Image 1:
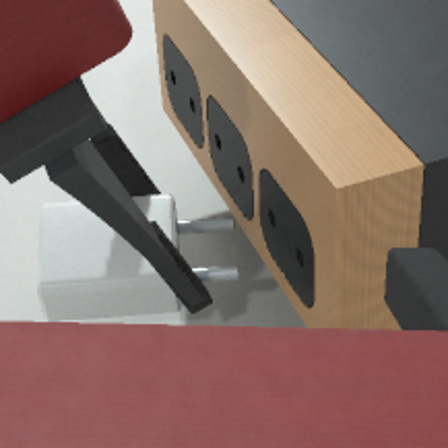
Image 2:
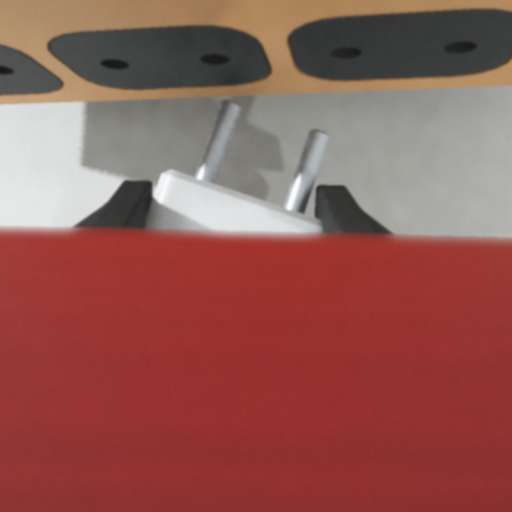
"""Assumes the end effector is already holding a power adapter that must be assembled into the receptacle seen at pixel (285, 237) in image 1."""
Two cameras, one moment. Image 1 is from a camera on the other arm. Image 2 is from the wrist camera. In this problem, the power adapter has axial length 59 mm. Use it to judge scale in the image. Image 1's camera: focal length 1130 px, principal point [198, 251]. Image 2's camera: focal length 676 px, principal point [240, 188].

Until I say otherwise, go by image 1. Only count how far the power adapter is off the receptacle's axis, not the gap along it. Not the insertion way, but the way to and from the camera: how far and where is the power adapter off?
31.3 mm too far from the camera
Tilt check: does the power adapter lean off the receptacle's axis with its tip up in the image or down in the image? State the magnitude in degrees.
down, 11.3°
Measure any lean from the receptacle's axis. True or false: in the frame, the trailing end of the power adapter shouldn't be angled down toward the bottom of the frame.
False
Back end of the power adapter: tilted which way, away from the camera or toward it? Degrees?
Away from the camera, 14.1°
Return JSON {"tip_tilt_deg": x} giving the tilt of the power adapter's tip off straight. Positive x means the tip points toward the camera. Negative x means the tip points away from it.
{"tip_tilt_deg": 14.1}
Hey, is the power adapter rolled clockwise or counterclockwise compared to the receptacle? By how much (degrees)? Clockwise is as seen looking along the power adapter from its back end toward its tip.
clockwise, 11.6°
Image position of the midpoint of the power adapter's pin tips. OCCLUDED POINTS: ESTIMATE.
[237, 247]
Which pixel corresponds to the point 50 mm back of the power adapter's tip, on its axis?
[71, 260]
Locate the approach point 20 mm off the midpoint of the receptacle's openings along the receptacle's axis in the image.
[217, 257]
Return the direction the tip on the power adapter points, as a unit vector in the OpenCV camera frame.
[1.00, -0.08, -0.02]
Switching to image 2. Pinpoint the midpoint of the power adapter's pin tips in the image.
[275, 117]
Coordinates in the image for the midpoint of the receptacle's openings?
[402, 50]
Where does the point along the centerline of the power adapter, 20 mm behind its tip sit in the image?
[244, 209]
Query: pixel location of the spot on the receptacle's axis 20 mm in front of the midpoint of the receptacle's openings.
[404, 164]
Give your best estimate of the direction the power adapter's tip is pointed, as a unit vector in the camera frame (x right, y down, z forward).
[0.32, -0.94, 0.10]
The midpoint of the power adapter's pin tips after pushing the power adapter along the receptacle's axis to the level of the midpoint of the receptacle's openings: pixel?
[276, 91]
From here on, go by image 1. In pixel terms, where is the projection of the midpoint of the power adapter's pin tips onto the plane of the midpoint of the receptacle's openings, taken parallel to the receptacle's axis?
[254, 242]
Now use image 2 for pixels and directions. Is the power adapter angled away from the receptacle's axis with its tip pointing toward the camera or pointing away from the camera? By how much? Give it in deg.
toward, 1.5°
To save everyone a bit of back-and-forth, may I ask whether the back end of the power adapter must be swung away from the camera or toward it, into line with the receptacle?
Toward
